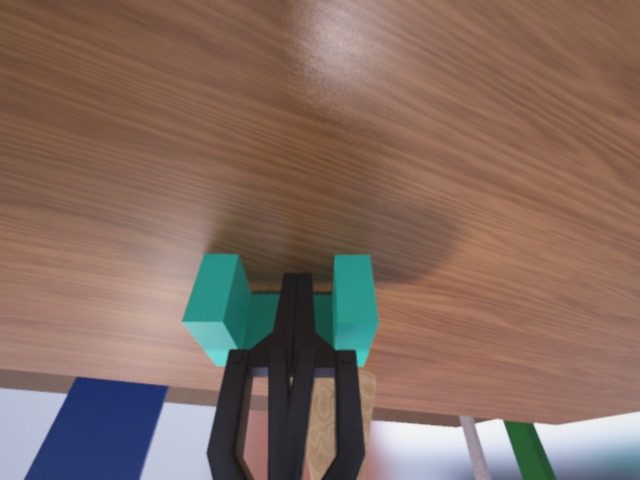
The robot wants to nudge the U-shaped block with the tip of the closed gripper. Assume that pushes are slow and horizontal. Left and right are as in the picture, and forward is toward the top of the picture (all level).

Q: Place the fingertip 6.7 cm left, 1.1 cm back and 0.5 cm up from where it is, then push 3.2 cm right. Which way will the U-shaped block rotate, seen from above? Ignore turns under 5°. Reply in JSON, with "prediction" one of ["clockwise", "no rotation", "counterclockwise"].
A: {"prediction": "no rotation"}
